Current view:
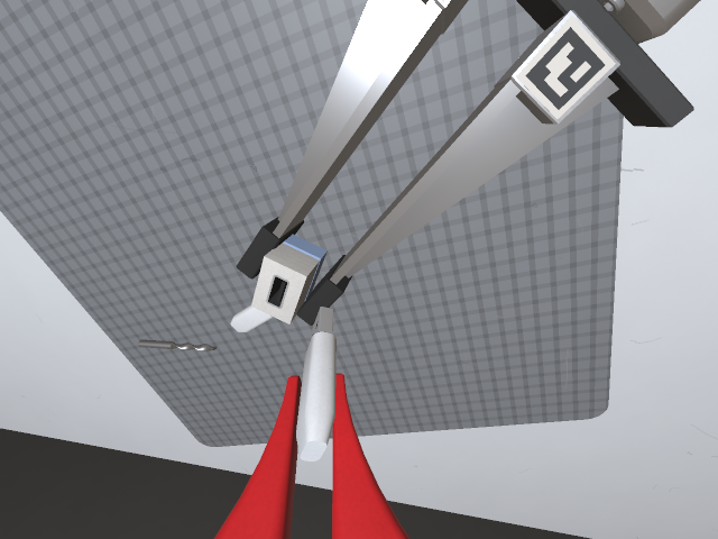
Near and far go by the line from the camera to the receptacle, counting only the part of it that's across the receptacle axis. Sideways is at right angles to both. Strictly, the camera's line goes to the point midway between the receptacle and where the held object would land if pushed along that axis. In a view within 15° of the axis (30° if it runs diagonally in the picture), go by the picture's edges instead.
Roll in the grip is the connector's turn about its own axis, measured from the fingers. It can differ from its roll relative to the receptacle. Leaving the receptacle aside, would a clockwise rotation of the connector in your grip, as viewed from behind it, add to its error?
Yes
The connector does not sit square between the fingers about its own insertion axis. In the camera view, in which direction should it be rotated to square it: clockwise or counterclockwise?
Counterclockwise
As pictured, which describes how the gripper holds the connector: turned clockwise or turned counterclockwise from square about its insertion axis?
It's held turned clockwise from square.
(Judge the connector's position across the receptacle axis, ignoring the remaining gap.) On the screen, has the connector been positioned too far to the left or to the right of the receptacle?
It has been positioned too far to the right.
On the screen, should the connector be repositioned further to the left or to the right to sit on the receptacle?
It should be repositioned further to the left.
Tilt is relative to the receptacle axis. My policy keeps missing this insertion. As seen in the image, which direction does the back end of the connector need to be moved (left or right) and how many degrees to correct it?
Left, 17.4 degrees
